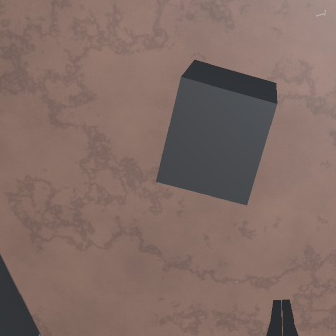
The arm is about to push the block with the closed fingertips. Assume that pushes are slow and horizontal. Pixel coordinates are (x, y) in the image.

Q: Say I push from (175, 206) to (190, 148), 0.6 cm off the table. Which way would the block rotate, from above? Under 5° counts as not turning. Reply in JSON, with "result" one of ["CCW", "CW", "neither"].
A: {"result": "CW"}
